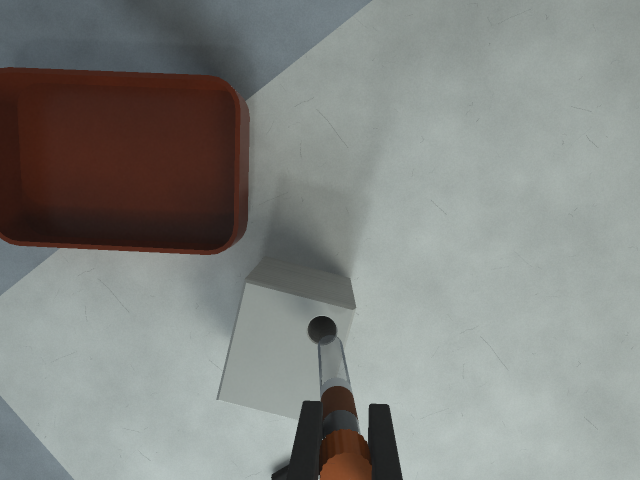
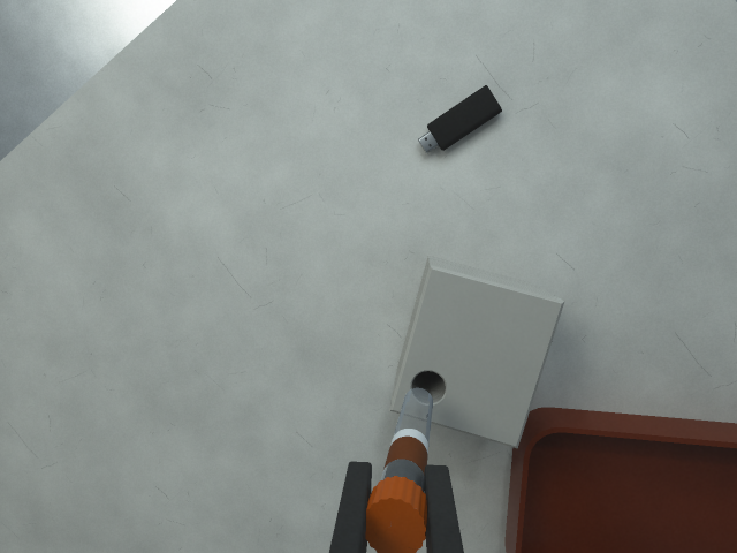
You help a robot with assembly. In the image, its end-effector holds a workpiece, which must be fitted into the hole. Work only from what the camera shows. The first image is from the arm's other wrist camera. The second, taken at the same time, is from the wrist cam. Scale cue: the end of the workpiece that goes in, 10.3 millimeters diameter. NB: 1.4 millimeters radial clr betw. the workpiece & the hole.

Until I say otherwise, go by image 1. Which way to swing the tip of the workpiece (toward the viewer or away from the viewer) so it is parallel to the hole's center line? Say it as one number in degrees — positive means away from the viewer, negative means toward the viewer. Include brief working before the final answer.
Tip at (330, 346)
50 mm back along its center line: (339, 417)
If it were straight, that would be at (329, 414)
The difference has a component of 2.8 px away from the viewer
At about 3.23 px/mm, that's 2.8 / 3.23 = 0.9 mm
Its back end leans asin(0.9 / 50) = 1° that way, so its tip points toward the viewer
=> 1
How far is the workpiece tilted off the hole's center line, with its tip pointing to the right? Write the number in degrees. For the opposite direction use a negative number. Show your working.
Tip at (330, 346)
50 mm back along its center line: (339, 417)
If it were straight, that would be at (329, 414)
The difference has a component of 9.8 px to the right
At about 3.48 px/mm, that's 9.8 / 3.48 = 2.8 mm
Its back end leans asin(2.8 / 50) = 3° that way, so its tip points to the left
=> -3
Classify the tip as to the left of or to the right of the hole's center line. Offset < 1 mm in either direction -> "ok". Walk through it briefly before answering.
Tip at (330, 346), hole at (322, 330)
Gap along the axis ≈ 16.1 mm
Pushed straight in, it lands at (330, 331)
Its miss has a component of 8.2 px to the right
Scale that way ≈ 2.24 px/mm
Offset = 8.2 / 2.24 = 3.7 mm
=> right
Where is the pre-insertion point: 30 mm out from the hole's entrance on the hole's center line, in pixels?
(320, 358)
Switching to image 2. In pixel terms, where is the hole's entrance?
(428, 388)
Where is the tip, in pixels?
(418, 401)
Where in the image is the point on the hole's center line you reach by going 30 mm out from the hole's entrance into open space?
(429, 419)
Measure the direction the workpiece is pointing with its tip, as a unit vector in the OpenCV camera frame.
[0.17, -0.09, 0.98]
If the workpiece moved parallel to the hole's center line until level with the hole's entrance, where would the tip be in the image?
(419, 385)
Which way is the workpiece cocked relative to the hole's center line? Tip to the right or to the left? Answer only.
right
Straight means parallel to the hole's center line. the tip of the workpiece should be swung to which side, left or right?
left
